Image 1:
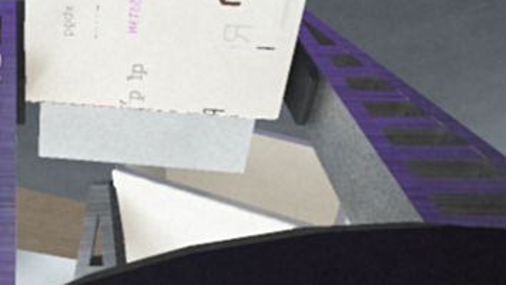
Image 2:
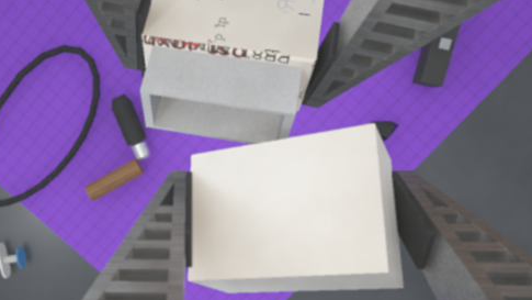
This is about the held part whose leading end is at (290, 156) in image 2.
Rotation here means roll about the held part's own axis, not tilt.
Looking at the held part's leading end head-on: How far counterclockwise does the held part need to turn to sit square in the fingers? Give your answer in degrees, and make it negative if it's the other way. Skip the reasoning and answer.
27
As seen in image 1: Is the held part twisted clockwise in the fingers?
yes
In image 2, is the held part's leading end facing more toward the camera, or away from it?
away
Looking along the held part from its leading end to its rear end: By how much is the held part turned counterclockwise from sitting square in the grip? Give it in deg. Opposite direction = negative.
-27
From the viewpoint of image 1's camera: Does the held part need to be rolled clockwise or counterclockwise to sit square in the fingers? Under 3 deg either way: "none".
counterclockwise
